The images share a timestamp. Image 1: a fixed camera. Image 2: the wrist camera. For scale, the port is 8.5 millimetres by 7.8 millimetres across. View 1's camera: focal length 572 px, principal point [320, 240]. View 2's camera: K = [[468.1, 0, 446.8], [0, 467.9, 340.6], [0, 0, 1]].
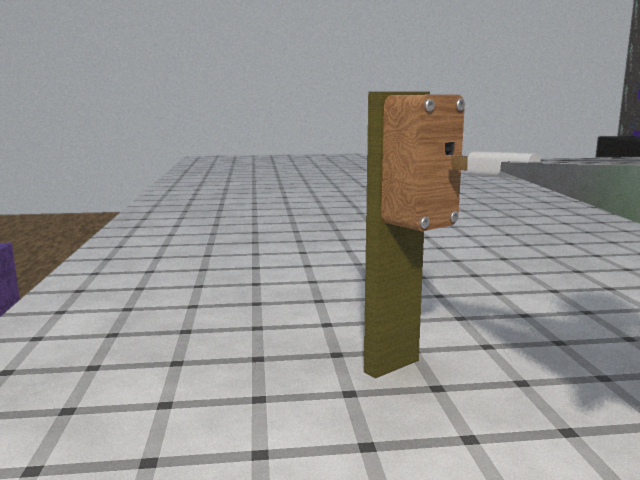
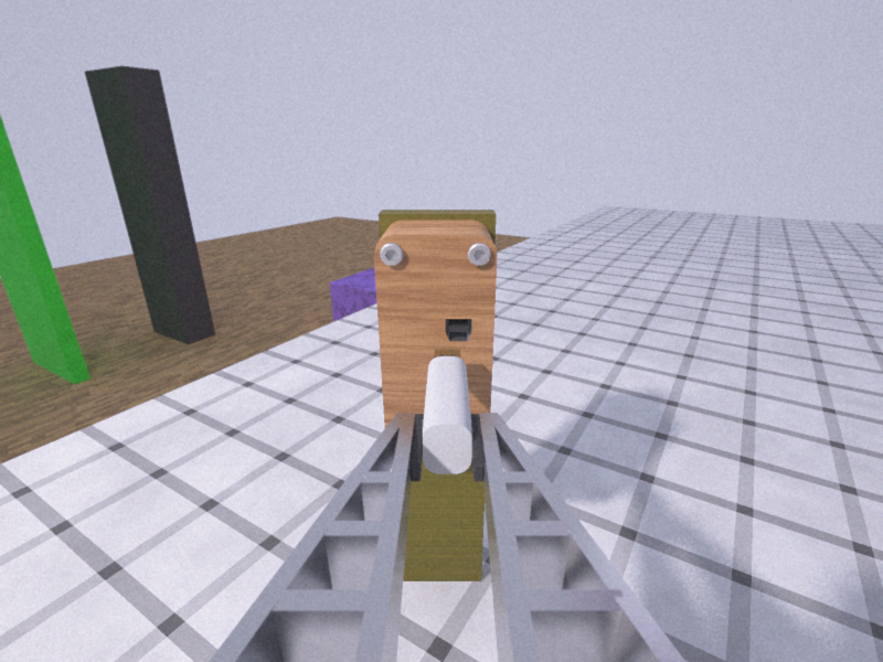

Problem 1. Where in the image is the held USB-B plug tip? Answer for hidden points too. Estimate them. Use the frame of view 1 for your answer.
[455, 162]

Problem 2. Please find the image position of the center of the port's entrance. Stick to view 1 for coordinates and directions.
[449, 148]

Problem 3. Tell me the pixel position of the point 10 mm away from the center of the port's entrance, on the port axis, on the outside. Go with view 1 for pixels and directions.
[463, 150]

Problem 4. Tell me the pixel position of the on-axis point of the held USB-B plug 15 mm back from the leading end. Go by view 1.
[477, 163]

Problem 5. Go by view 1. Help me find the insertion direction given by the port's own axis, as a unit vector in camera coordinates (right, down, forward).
[-0.62, -0.19, 0.76]

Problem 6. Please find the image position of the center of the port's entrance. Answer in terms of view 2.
[458, 330]

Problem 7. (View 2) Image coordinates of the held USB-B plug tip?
[447, 359]

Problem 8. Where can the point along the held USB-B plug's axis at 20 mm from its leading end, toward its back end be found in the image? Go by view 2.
[447, 388]

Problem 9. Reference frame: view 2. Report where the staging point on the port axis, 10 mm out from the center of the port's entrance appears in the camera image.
[459, 342]

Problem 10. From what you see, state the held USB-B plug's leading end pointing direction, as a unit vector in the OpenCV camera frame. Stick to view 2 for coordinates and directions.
[0.00, -0.36, 0.93]

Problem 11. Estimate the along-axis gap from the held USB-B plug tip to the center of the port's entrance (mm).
7.5

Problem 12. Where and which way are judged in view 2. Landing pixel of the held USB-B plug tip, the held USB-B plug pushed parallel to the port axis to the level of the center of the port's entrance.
[447, 349]

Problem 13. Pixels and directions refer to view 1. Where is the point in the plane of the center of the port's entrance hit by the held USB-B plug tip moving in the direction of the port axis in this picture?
[445, 161]

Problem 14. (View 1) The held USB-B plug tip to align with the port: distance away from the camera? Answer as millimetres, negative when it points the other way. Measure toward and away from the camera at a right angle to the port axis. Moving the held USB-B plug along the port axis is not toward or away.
2.7

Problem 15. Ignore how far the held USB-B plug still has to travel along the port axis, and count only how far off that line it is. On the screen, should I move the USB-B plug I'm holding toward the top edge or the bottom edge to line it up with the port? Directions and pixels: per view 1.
top

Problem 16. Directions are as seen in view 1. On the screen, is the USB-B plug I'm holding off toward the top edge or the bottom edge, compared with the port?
bottom

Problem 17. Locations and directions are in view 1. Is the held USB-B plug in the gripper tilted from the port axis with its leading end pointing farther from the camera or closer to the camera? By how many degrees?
0°

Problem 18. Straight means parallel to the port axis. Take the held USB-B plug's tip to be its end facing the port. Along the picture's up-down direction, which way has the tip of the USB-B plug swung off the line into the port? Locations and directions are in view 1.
Downward

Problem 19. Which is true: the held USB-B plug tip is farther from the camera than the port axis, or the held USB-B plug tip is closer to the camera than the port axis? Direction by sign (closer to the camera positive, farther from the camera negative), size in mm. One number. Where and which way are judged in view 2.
-6.9

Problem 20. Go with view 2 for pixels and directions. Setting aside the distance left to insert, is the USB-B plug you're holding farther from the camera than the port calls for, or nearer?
Farther
